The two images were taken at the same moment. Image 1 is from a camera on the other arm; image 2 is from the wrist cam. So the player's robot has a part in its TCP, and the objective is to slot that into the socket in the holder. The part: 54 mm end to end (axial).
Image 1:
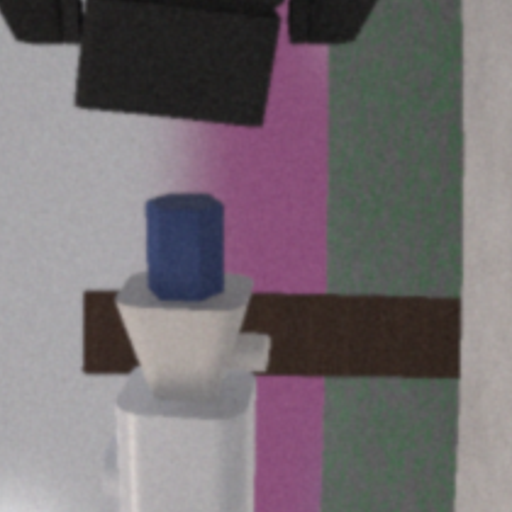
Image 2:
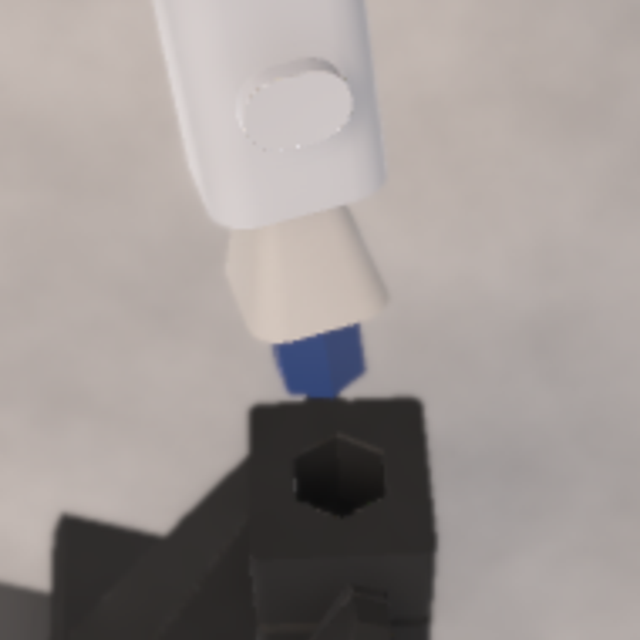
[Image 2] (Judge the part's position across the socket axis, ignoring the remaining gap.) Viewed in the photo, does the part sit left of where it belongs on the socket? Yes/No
Yes

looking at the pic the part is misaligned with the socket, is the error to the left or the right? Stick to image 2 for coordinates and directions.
to the left

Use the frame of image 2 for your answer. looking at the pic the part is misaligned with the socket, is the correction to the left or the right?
to the right

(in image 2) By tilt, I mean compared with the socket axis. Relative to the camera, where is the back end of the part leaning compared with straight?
Away from the camera

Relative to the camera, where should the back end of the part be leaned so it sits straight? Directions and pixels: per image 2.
Toward the camera

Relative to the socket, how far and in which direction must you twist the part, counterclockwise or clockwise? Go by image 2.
Twist it 14° clockwise.

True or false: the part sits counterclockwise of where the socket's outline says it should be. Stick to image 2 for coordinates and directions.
True.

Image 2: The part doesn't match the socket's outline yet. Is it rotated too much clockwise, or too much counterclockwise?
It's rotated too much counterclockwise.

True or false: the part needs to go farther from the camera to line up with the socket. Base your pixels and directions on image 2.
False

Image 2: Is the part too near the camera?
No

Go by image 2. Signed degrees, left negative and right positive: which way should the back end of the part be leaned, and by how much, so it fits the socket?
+6°

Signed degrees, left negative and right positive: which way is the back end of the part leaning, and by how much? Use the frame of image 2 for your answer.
-6°
